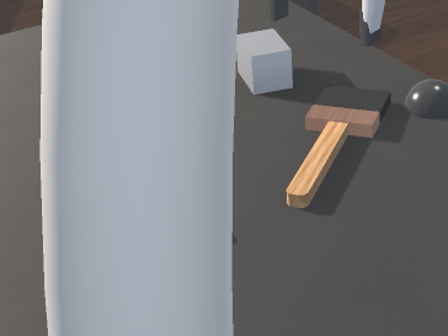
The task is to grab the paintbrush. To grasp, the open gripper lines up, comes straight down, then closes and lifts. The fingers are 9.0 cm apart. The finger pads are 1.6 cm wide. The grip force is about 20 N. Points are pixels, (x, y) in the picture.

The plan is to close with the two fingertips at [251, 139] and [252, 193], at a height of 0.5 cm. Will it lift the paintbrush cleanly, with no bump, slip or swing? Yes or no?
No
